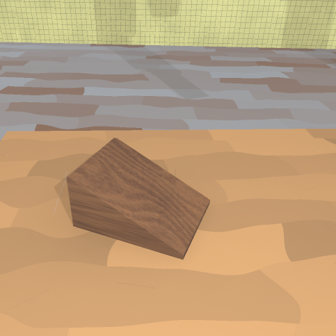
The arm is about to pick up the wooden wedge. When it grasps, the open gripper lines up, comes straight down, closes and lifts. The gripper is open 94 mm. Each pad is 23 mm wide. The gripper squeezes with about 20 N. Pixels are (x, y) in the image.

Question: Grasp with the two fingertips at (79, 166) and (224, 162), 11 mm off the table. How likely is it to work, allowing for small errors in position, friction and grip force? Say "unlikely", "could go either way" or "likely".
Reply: unlikely
